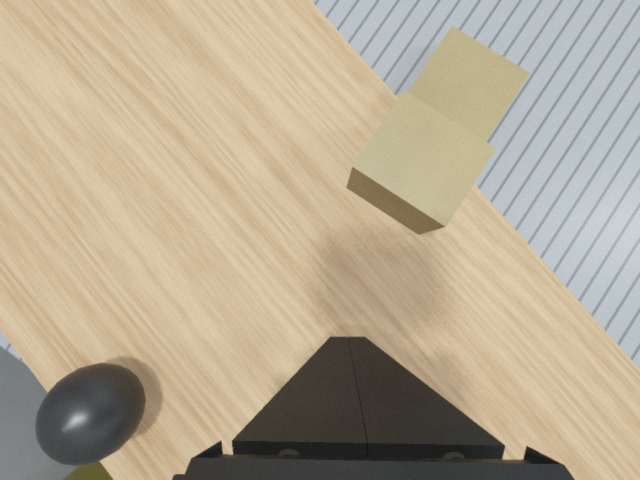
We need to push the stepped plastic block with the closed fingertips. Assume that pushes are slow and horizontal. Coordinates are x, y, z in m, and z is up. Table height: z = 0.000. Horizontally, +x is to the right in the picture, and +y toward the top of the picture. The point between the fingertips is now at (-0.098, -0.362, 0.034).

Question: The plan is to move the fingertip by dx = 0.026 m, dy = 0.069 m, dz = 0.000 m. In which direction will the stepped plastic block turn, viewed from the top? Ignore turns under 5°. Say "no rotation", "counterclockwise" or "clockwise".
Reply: no rotation
